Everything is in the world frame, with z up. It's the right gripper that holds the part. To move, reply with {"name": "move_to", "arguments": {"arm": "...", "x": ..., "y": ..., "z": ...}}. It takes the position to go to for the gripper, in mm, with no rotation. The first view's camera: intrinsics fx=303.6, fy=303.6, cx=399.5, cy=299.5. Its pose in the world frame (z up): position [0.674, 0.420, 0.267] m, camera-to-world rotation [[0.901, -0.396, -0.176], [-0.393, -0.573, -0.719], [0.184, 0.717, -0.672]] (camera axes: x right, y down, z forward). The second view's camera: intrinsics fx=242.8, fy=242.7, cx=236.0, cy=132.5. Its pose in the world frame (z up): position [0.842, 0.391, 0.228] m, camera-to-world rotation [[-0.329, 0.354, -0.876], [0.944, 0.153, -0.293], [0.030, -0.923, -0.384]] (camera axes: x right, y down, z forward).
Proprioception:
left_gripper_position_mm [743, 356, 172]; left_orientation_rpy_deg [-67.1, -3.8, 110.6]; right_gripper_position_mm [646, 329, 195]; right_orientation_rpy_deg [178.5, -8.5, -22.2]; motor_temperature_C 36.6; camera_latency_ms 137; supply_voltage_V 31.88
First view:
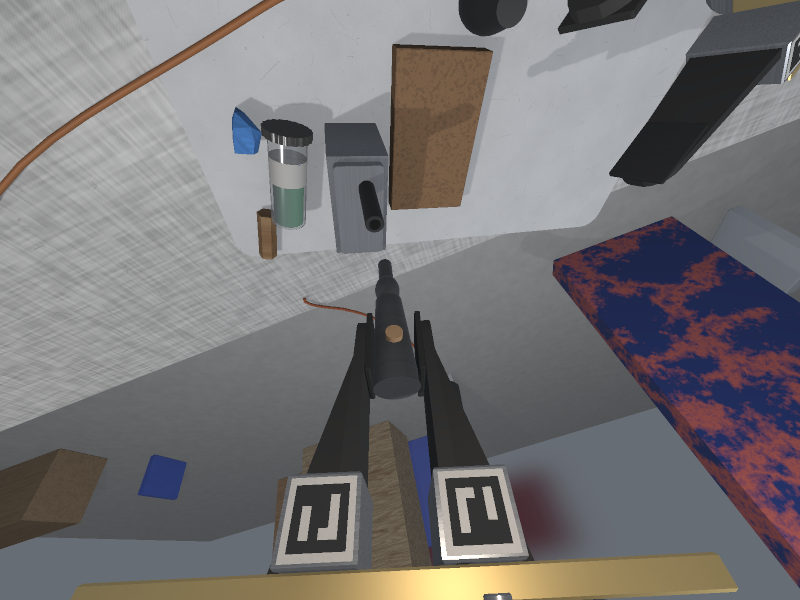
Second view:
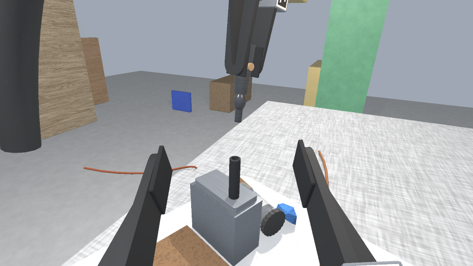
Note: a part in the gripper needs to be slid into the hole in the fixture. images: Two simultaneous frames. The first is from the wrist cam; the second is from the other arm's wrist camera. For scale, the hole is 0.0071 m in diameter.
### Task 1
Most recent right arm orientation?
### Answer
[178.5, -8.5, -22.2]
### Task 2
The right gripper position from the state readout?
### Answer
[646, 329, 195]
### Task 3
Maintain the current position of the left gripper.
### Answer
{"name": "move_to", "arguments": {"arm": "left", "x": 743, "y": 356, "z": 172}}
